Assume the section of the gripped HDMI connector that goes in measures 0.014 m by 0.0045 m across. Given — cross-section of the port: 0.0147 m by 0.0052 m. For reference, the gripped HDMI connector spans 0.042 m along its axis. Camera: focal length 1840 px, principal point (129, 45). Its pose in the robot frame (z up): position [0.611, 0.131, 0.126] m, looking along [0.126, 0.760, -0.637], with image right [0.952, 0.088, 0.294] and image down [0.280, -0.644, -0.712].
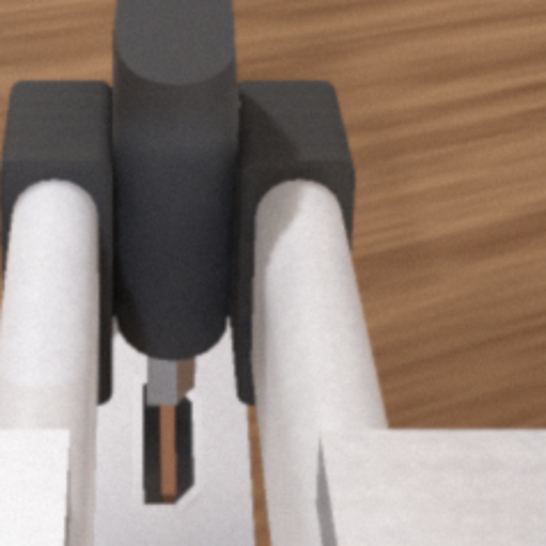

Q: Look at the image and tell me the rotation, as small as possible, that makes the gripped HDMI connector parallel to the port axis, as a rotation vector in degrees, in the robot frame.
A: [0, 0, 0]
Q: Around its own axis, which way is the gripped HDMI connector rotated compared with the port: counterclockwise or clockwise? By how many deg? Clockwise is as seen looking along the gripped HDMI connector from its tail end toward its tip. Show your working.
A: Across its tip, its midline runs from (146, 346) to (193, 346)
Matched to the port, that would run from (146, 346) to (193, 346)
So it's rolled about 0°
So: 0°
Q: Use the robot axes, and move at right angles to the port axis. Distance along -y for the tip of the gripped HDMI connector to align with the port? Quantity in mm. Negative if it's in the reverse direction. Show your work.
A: Move right ≈ 0.0 mm, along [0.95, 0.05, 0.30]
Move to the far side ≈ 0.0 mm, along [-0.06, 1.00, 0.01]
y: 0.0 × 0.05 + 0.0 × 1.0 = 0.0 mm
So: 0.0
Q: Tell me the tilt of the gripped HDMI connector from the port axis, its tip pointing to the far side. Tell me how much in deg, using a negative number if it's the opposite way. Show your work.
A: If it were straight, the gripped HDMI connector would be seen about 39° from end-on
It's seen about 39° from end-on
Its tail end leans 39 - 39 = 0°
So: 0
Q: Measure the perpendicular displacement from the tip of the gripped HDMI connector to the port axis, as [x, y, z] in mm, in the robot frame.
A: [0.0, 0.0, 0.0]
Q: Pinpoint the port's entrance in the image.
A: (168, 442)
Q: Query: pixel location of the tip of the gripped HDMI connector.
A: (170, 346)
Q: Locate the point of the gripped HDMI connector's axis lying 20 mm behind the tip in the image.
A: (172, 202)
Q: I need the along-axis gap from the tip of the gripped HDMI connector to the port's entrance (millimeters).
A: 15.2
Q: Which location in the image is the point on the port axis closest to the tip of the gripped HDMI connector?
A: (170, 346)
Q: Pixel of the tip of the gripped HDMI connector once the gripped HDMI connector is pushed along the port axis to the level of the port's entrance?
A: (168, 442)
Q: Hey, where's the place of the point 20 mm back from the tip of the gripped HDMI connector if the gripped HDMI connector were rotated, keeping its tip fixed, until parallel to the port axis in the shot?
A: (173, 202)
